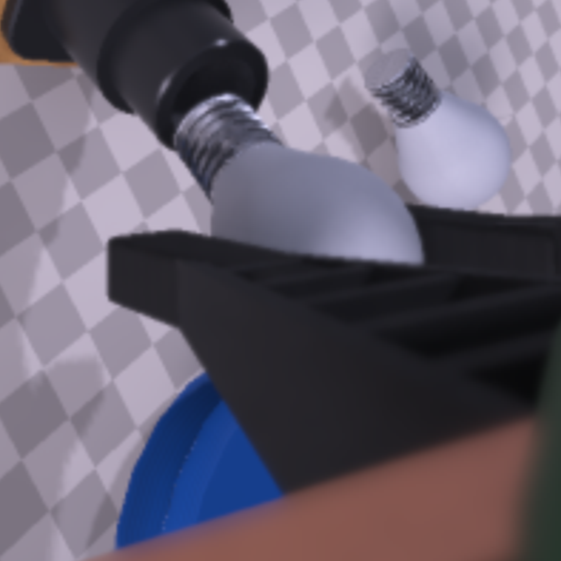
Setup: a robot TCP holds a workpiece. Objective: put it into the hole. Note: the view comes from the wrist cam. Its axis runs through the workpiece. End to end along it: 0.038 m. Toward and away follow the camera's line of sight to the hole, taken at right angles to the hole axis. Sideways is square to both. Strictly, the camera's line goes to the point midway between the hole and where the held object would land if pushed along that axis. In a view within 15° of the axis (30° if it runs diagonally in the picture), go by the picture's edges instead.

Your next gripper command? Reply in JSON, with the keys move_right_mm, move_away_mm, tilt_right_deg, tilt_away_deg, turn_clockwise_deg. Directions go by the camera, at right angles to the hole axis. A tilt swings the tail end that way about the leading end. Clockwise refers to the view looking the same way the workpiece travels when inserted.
{"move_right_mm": 2.8, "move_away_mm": -2.3, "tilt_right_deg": 4, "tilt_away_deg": 4, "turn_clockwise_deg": 0}
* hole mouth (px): x=214, y=99
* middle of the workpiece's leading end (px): x=213, y=129
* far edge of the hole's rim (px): x=235, y=122
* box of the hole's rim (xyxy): [171, 58, 254, 139]
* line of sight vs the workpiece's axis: 46°
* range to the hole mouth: 12.4 cm
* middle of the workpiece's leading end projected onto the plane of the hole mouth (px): x=206, y=122
